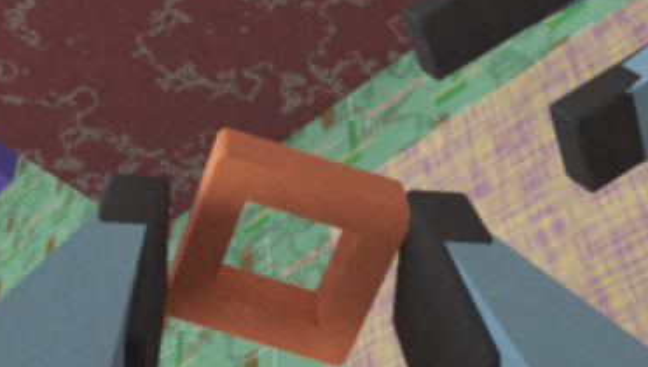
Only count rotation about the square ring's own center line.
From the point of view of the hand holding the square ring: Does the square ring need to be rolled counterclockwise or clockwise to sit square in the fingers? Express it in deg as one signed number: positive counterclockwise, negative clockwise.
+15
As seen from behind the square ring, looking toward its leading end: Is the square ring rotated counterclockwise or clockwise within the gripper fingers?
clockwise
